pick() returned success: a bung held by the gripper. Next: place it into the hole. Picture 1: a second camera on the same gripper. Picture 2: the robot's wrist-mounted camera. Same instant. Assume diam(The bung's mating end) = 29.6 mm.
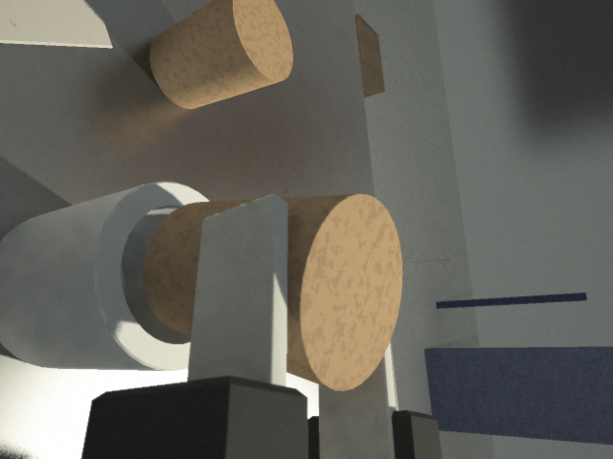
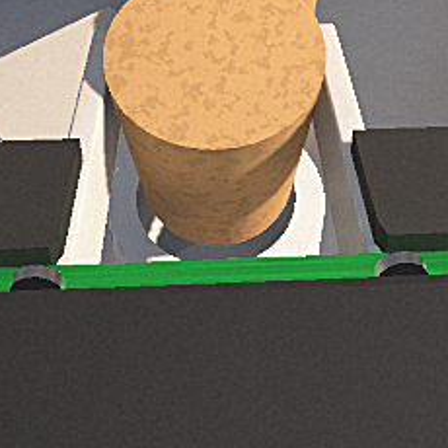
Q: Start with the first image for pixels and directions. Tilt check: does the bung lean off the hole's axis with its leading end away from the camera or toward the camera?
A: away
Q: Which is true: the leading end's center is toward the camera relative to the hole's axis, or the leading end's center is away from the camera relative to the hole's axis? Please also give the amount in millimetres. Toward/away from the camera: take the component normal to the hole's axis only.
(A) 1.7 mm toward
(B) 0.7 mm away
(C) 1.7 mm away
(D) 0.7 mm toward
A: B
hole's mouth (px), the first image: (181, 273)
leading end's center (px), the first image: (200, 267)
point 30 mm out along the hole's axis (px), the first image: (296, 257)
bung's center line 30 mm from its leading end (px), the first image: (314, 284)
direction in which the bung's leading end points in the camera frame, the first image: [-0.80, -0.05, 0.60]
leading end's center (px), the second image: (218, 170)
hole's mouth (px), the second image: (216, 192)
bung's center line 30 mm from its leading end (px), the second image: (215, 82)
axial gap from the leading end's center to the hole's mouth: 5.1 mm
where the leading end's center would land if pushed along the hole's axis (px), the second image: (218, 187)
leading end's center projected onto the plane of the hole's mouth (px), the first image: (183, 269)
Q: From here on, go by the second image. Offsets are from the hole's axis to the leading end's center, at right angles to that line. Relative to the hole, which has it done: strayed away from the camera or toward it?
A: away
